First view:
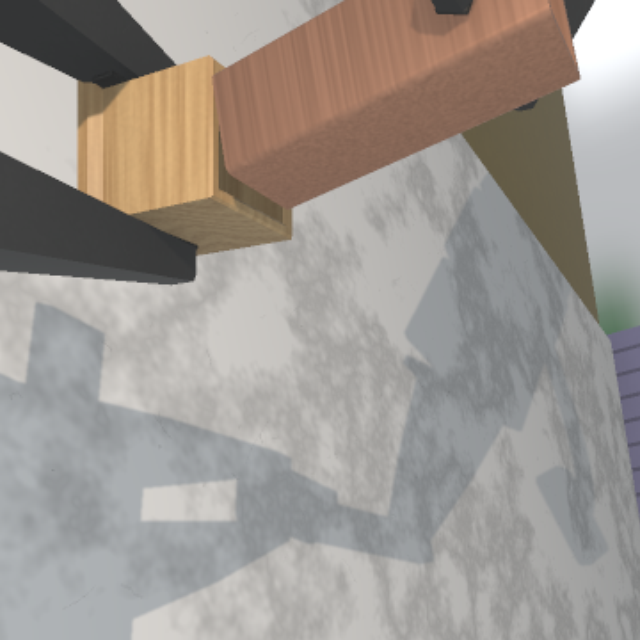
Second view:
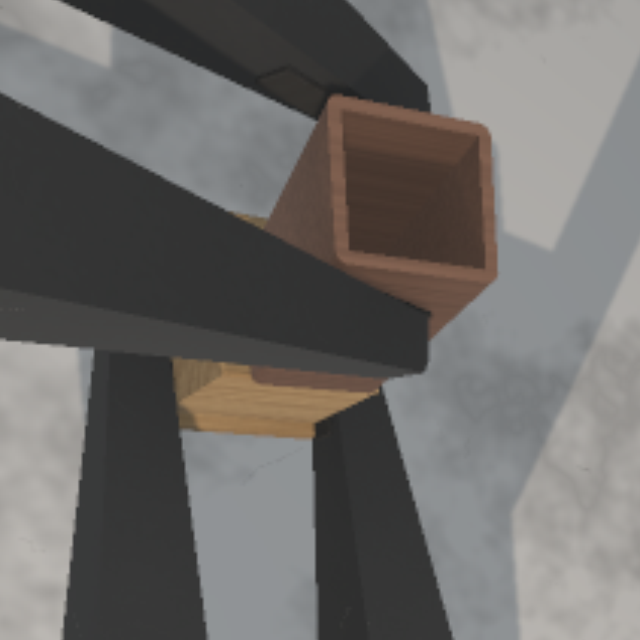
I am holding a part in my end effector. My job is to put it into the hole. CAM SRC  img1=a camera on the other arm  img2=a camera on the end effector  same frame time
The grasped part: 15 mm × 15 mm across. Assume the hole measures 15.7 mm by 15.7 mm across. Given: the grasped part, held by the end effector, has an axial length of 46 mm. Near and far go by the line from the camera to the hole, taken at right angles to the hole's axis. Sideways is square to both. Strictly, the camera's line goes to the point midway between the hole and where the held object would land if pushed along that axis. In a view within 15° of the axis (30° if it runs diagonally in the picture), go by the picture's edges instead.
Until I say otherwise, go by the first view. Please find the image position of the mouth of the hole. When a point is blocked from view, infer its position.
(255, 154)
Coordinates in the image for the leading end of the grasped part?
(252, 145)
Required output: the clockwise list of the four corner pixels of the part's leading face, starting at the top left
(210, 71), (276, 122), (290, 211), (226, 172)
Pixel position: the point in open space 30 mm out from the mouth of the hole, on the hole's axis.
(436, 111)
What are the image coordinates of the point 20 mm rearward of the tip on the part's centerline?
(370, 86)
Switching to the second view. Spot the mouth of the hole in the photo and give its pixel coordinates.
(297, 302)
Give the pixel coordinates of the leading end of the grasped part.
(312, 328)
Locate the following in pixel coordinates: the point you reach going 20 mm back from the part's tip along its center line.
(350, 278)
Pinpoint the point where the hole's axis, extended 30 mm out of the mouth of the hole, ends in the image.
(411, 227)
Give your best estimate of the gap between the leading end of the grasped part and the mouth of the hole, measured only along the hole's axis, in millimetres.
2
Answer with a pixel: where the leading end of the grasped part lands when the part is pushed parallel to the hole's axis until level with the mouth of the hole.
(305, 332)
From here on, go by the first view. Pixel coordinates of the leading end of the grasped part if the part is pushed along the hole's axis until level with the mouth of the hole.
(240, 148)
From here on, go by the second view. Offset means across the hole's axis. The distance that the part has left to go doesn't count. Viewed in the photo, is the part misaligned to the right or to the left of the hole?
Right
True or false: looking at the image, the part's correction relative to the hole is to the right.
False
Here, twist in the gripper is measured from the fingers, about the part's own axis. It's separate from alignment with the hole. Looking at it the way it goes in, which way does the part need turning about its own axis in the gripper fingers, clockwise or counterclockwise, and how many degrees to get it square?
4° clockwise
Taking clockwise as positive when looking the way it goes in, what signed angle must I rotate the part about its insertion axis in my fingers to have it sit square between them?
4°
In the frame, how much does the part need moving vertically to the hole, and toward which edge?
4 mm, toward the top edge
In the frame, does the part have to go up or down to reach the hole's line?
It has to go up in the frame.
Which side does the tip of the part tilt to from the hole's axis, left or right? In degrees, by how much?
12° right
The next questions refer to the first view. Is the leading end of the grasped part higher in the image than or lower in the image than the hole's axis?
higher
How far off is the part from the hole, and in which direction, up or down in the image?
1 mm up
